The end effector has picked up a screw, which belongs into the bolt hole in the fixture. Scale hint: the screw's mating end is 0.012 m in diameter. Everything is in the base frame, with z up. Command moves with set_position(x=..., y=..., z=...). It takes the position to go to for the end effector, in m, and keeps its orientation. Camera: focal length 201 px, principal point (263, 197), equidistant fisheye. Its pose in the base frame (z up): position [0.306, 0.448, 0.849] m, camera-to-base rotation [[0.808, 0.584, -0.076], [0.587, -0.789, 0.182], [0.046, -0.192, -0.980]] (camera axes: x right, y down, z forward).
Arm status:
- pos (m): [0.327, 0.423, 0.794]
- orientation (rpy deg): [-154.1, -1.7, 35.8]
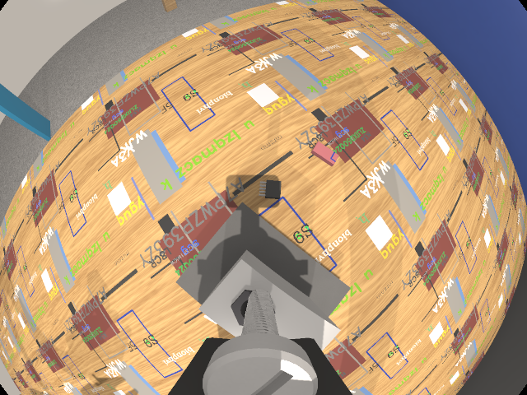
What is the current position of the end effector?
[0.327, 0.423, 0.794]
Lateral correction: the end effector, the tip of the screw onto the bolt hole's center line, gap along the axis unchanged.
set_position(x=0.328, y=0.415, z=0.794)
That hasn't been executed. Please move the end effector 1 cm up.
set_position(x=0.327, y=0.423, z=0.804)
